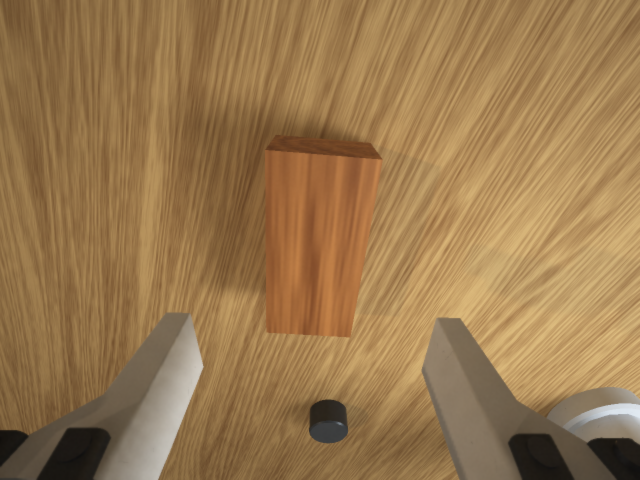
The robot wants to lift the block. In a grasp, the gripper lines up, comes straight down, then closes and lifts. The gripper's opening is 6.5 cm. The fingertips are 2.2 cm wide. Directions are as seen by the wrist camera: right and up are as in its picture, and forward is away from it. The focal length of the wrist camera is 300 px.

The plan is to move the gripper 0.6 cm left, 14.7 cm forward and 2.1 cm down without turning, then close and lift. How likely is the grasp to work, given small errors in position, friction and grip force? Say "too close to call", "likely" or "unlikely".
likely

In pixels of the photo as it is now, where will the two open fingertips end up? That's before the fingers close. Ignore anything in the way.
(267, 304) and (352, 306)
